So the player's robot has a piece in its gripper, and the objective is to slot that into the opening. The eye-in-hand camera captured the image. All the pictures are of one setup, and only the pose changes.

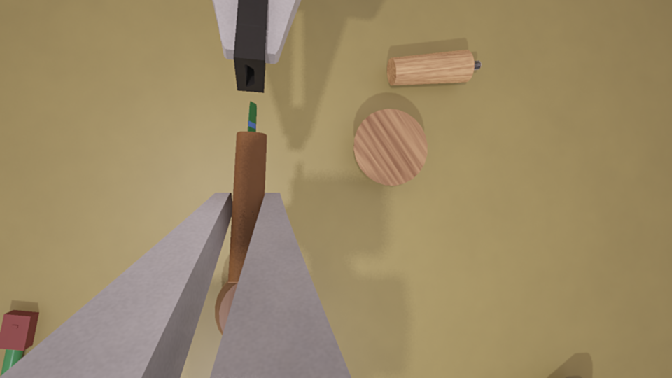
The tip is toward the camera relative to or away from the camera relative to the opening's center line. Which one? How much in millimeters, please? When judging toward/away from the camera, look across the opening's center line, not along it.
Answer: toward, 1.1 mm
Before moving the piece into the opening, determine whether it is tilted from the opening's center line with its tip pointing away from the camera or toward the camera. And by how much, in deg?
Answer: toward, 3°
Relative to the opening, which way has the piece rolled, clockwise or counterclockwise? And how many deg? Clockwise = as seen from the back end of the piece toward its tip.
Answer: clockwise, 4°
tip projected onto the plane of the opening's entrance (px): (254, 75)
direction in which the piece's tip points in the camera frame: [-0.01, -0.97, 0.24]

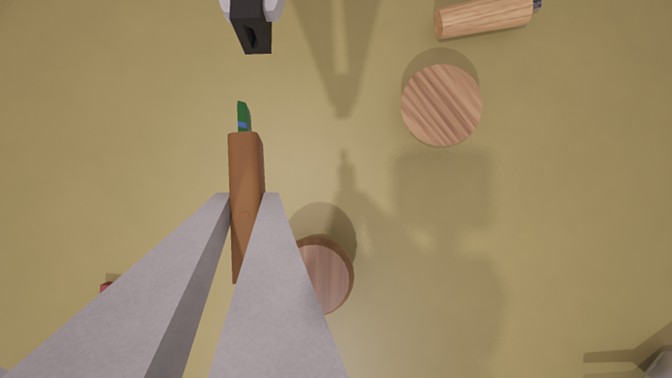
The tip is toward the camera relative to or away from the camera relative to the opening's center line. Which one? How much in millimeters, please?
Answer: away, 1.1 mm
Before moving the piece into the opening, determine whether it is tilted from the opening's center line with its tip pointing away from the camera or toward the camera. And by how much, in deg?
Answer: toward, 1°
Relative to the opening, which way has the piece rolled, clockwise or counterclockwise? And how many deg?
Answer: clockwise, 3°
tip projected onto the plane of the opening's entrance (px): (247, 38)
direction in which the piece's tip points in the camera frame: [-0.09, -0.98, 0.20]

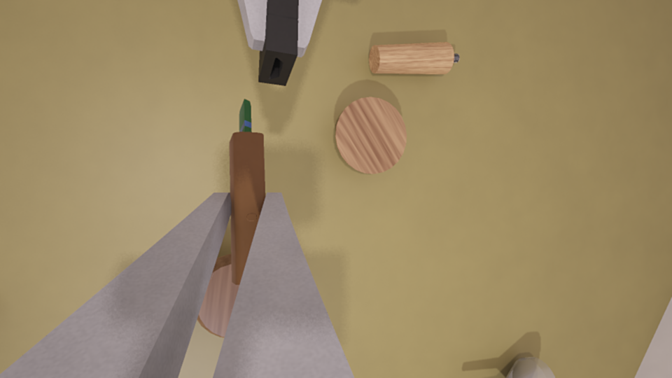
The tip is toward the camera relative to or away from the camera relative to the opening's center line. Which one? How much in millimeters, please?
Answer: away, 2.7 mm
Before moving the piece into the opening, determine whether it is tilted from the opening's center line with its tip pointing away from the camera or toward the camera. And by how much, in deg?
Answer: toward, 5°
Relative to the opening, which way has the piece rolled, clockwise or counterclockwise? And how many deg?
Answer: clockwise, 3°
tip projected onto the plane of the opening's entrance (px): (246, 71)
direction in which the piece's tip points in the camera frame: [-0.05, -0.99, 0.13]
